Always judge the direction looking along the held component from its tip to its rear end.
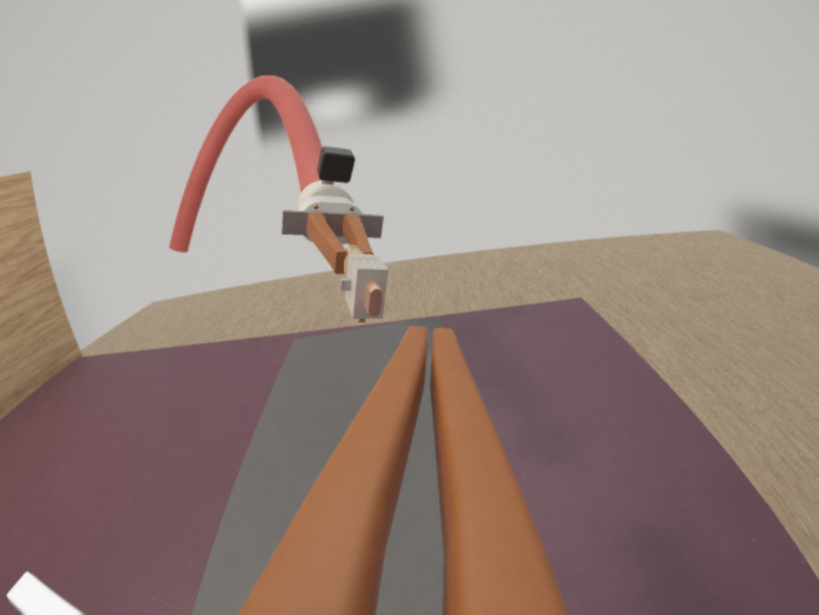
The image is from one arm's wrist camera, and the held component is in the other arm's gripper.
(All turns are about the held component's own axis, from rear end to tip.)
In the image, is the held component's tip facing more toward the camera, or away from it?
toward
